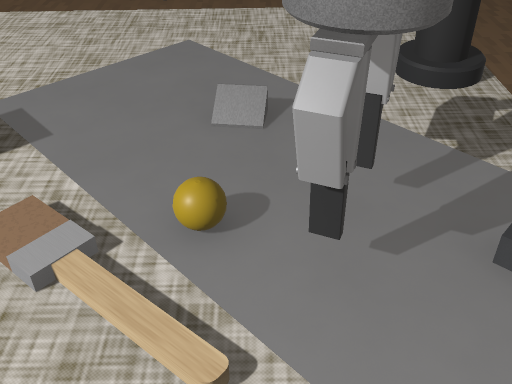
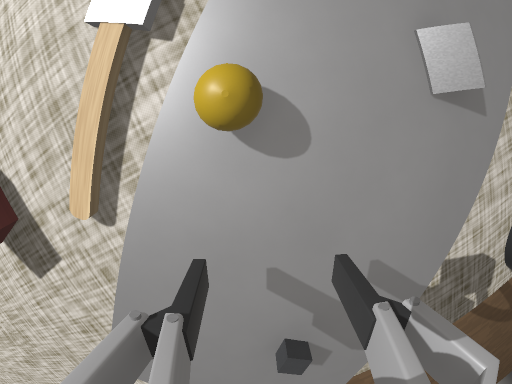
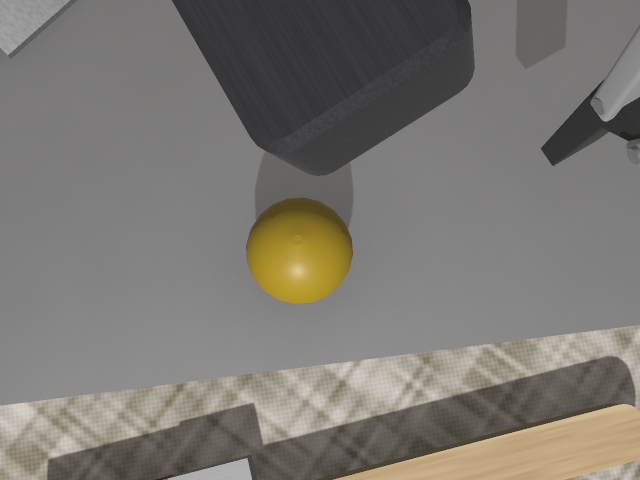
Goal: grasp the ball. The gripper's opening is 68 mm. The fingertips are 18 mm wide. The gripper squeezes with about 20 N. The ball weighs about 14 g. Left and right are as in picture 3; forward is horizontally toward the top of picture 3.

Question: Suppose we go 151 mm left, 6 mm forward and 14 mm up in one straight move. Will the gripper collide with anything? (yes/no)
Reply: no
